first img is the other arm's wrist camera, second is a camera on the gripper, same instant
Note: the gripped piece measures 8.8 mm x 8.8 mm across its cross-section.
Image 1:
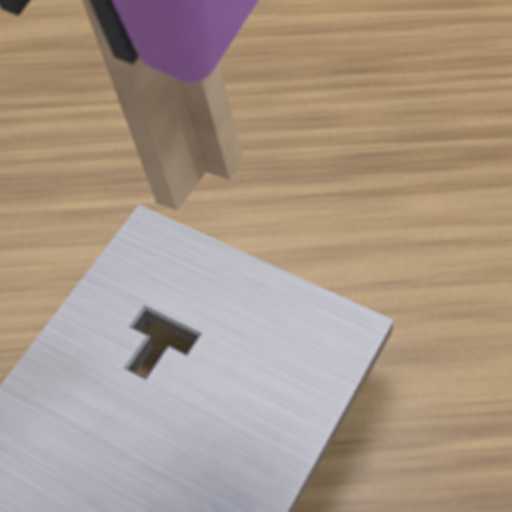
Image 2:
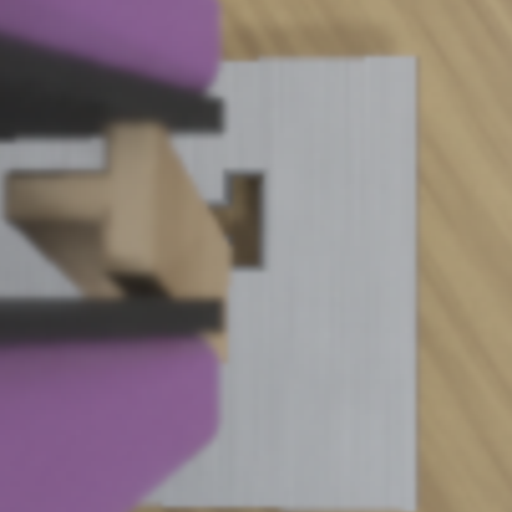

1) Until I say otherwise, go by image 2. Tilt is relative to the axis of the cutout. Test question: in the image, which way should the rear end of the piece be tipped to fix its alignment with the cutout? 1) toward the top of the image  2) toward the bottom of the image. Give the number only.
2

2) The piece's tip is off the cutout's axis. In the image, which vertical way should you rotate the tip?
Up

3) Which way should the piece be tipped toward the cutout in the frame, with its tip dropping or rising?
rising

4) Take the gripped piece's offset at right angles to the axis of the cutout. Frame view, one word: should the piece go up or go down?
up

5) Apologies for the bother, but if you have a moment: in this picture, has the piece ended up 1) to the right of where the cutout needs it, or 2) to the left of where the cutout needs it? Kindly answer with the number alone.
1
